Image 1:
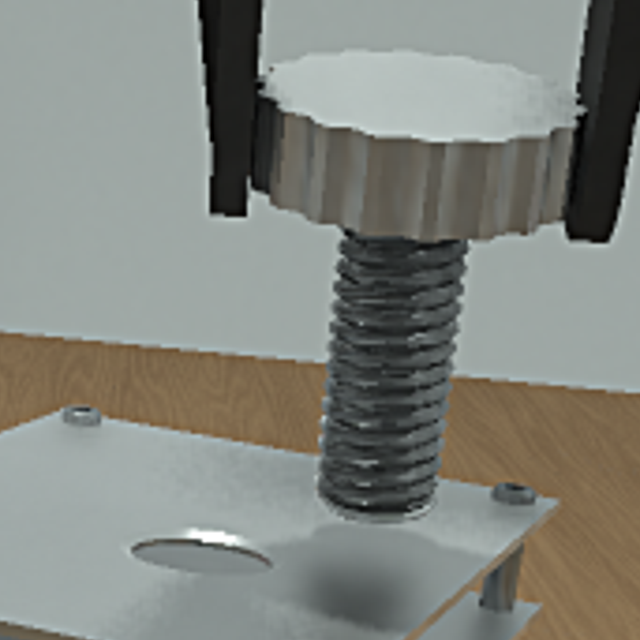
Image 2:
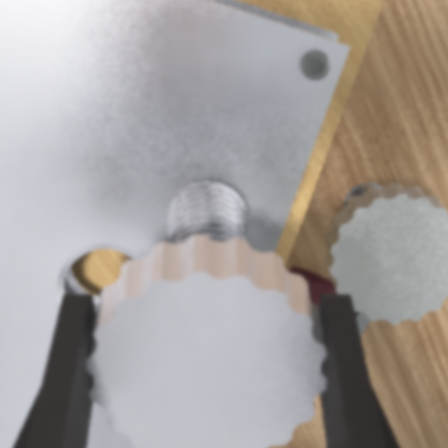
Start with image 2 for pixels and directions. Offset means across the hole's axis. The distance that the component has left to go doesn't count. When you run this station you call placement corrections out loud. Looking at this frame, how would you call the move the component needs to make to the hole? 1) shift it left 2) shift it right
1
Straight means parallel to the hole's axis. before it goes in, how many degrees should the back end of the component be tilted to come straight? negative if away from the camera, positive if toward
+12°
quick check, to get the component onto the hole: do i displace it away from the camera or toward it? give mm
away from the camera, 19 mm
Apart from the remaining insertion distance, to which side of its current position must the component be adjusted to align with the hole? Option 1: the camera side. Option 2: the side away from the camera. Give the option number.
2
